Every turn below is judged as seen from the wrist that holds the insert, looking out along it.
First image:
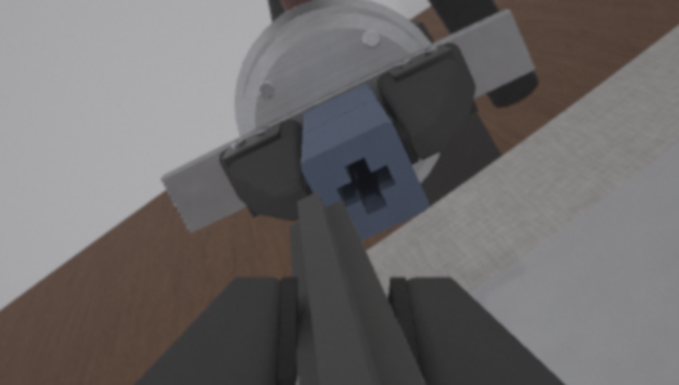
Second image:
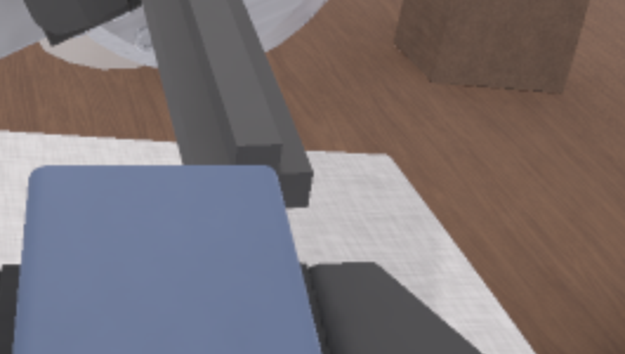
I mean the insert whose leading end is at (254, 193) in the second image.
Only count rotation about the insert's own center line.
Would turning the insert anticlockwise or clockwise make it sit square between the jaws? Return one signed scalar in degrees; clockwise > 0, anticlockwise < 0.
27
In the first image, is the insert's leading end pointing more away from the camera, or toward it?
Away
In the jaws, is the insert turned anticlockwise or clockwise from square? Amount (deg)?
Anticlockwise, 27 degrees
